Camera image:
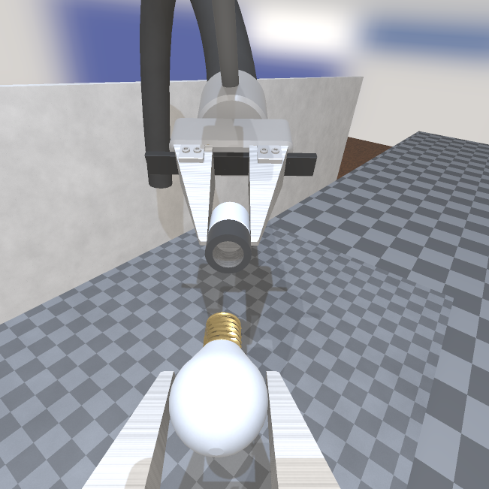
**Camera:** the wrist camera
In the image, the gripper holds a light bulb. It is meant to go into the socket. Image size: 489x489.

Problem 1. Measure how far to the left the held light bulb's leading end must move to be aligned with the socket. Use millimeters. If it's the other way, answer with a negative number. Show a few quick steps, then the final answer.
Leading end at (223, 324), socket at (228, 254)
Gap along the axis ≈ 42.6 mm
Pushed straight in, it lands at (226, 271)
Its miss has a component of 0.5 px to the left
Scale that way ≈ 1.74 px/mm
Offset = 0.5 / 1.74 = 0.3 mm
Final answer: -0.3
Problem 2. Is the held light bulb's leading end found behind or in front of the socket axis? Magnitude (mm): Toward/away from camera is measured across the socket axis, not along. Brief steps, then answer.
Leading end at (223, 324), socket at (228, 254)
Gap along the axis ≈ 42.6 mm
Pushed straight in, it lands at (226, 271)
Its miss has a component of 16.4 px away from the viewer
Scale that way ≈ 1.43 px/mm
Offset = 16.4 / 1.43 = 11.5 mm
Final answer: 11.5 mm behind
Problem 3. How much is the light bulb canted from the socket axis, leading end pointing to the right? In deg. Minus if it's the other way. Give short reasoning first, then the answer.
Leading end at (223, 324)
50 mm back along its center line: (217, 431)
If it were straight, that would be at (217, 431)
The difference has a component of 0.0 px to the left
At about 2.95 px/mm, that's 0.0 / 2.95 = 0.0 mm
Its tail end leans asin(0.0 / 50) = 0° that way
Final answer: 0
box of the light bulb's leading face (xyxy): [207, 312, 239, 335]
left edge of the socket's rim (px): (212, 253)
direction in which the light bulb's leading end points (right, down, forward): [-0.01, -0.58, 0.82]
